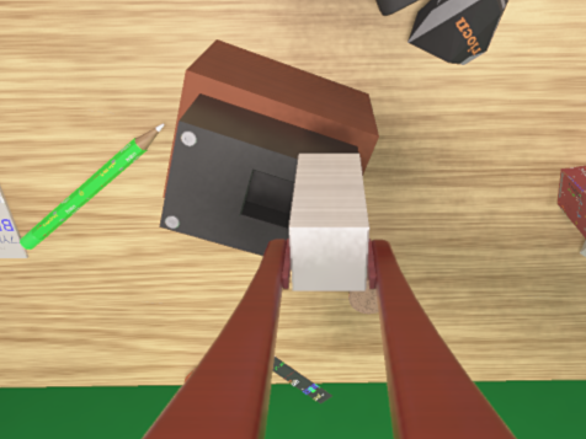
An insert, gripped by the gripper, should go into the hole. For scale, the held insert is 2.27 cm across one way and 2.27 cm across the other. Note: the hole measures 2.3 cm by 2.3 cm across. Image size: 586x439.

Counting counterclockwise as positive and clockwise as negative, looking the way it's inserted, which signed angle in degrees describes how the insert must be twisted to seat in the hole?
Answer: -19°

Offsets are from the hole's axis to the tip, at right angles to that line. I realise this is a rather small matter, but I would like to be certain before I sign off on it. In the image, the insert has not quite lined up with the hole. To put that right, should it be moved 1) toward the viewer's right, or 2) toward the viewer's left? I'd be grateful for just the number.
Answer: 2

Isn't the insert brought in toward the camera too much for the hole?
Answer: Yes
